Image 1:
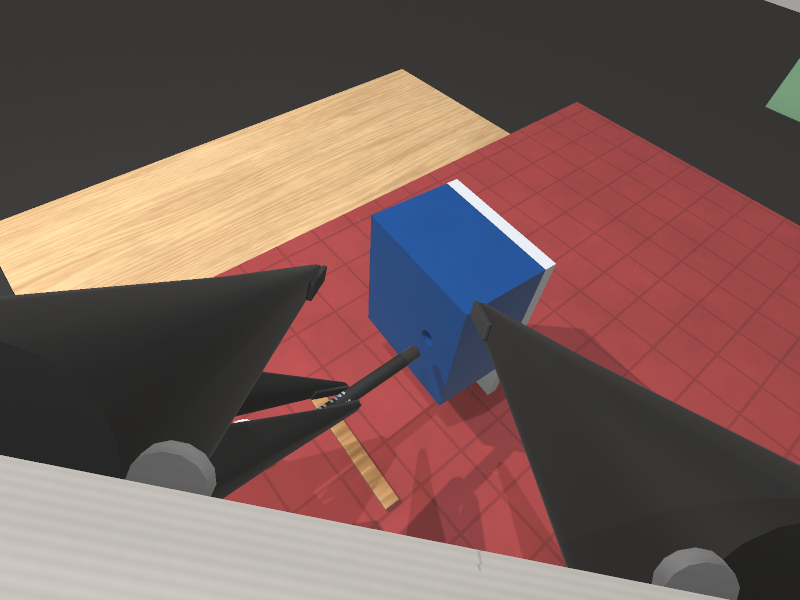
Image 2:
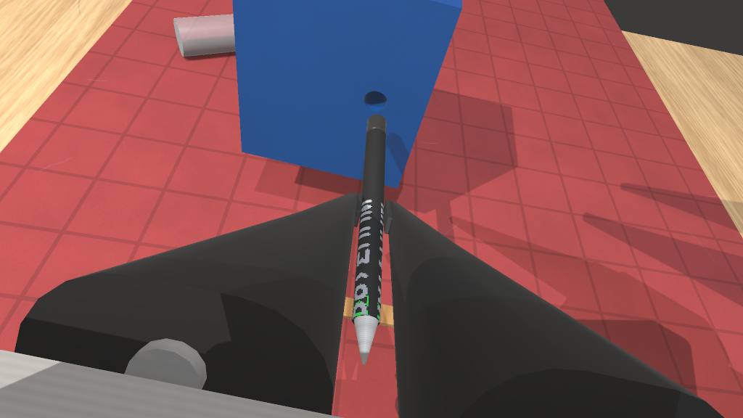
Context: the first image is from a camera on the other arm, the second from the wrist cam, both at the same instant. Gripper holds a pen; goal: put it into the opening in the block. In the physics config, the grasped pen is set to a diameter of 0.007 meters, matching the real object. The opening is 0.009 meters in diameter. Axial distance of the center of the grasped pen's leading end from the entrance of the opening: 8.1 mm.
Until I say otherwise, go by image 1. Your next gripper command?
Tilt the pen's rear end 3 deg up in the image and 5 deg away from the camera, pivoting on its leading end. Move the pen 3 mm up in the image and 1 mm towards the camera. Then slide it straight in.
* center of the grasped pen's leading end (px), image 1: (416, 350)
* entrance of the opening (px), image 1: (427, 337)
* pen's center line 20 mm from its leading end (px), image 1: (386, 371)
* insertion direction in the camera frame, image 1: [0.81, -0.42, 0.40]
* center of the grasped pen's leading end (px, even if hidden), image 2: (376, 120)
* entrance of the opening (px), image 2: (375, 101)
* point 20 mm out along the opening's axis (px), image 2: (368, 135)
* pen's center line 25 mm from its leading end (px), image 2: (374, 166)
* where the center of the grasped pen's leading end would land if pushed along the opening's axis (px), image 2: (379, 107)
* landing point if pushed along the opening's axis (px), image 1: (429, 343)
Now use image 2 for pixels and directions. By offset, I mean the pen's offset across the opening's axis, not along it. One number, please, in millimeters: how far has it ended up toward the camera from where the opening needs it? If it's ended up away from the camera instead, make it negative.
-2 mm
